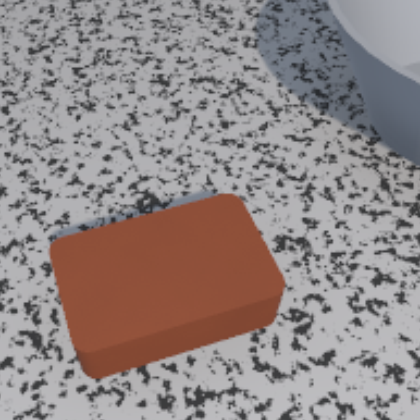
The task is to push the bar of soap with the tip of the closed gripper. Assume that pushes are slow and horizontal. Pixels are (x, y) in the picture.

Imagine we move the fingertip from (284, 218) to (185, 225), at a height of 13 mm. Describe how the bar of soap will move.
It slides, and turns counterclockwise by about 20° (seen from above).
